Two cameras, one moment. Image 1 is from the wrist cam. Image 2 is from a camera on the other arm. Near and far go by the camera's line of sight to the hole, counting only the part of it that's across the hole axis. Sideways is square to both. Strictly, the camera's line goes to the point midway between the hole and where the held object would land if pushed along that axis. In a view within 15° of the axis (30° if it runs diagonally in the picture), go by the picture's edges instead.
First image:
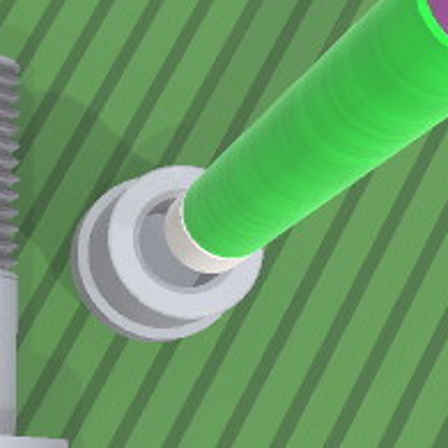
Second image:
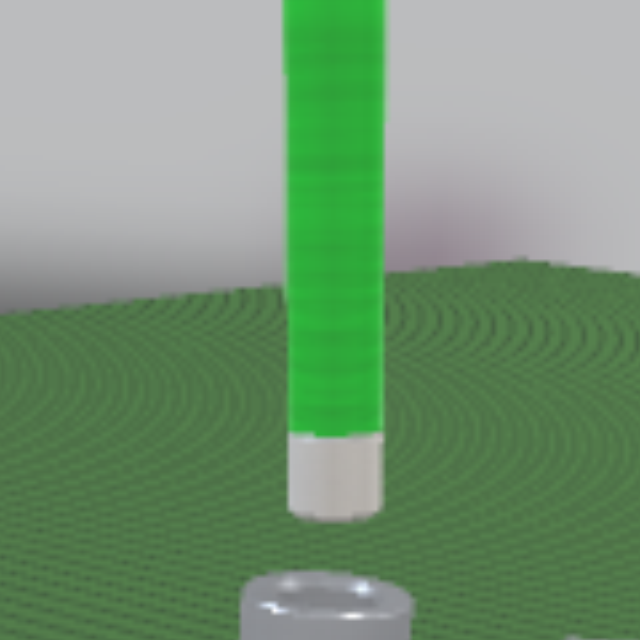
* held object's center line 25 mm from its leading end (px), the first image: (249, 196)
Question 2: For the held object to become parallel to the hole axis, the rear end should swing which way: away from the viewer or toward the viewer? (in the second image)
toward
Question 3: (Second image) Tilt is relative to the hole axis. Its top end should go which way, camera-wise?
Toward the camera.
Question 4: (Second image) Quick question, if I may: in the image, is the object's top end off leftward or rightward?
It is off 5° leftward.
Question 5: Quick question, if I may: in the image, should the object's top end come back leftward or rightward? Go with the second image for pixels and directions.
It should come back 5° rightward.
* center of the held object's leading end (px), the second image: (335, 514)
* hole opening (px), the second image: (328, 593)
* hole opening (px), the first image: (186, 240)
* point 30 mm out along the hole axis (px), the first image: (229, 215)
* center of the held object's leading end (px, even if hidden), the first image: (205, 232)
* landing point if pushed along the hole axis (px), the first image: (188, 241)
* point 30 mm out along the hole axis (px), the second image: (343, 401)
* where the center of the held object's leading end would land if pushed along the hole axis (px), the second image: (329, 592)
